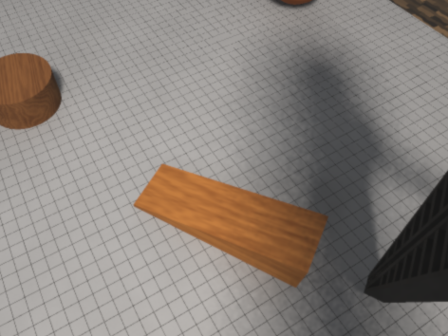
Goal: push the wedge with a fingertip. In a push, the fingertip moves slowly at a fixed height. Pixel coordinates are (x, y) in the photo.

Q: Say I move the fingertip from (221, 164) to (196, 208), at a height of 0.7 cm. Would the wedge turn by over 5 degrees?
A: Yes.
